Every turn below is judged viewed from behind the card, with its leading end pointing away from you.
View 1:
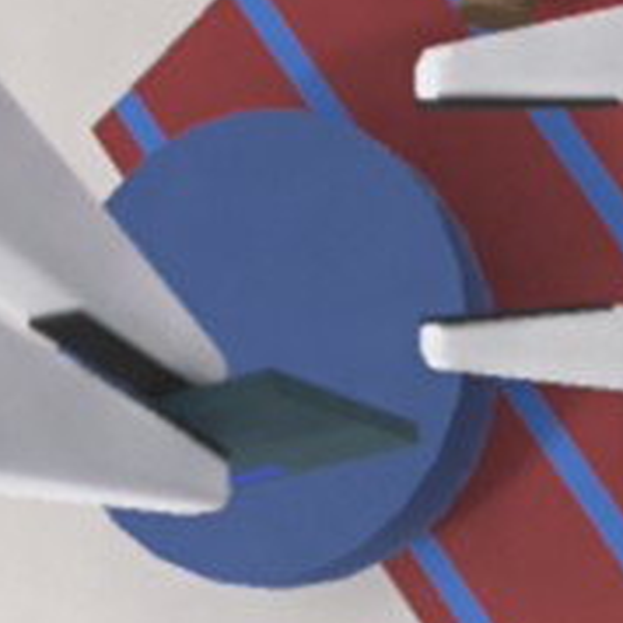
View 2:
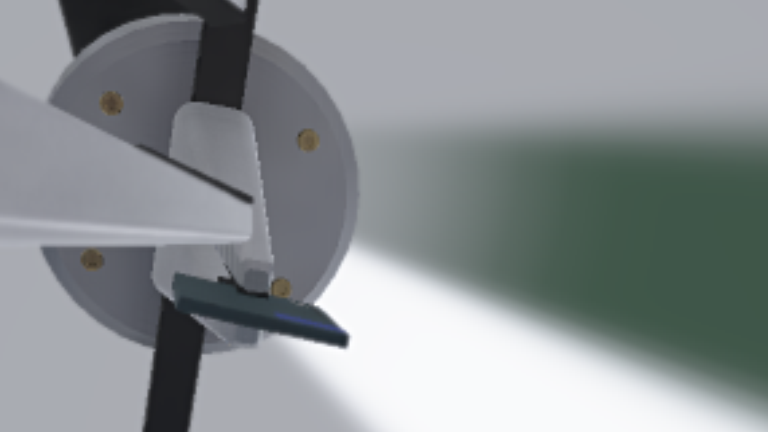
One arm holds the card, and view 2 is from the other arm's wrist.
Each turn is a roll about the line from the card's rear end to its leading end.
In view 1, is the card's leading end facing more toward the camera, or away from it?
away

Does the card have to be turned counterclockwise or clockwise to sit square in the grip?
clockwise
